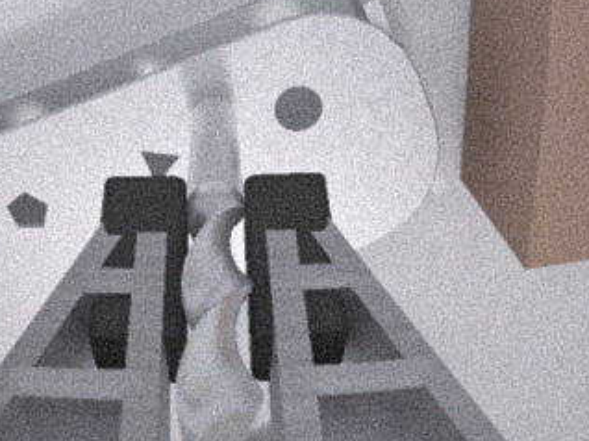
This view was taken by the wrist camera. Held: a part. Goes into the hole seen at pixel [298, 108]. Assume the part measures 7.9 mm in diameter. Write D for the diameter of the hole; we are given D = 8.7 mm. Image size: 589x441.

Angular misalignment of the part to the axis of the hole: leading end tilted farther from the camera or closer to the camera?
Farther
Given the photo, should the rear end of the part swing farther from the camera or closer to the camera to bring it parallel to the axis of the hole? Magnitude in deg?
2 degrees farther
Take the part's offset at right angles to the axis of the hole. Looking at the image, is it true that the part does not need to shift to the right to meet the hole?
No
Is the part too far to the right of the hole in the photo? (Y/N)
N
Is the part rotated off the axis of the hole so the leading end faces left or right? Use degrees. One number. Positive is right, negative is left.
1
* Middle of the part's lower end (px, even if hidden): [213, 117]
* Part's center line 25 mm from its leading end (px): [214, 174]
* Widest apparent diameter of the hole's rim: 49 px
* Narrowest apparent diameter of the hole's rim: 45 px
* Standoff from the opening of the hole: 3 mm
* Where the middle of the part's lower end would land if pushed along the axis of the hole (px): [213, 112]
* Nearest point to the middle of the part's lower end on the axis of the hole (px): [300, 113]
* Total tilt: 2 degrees
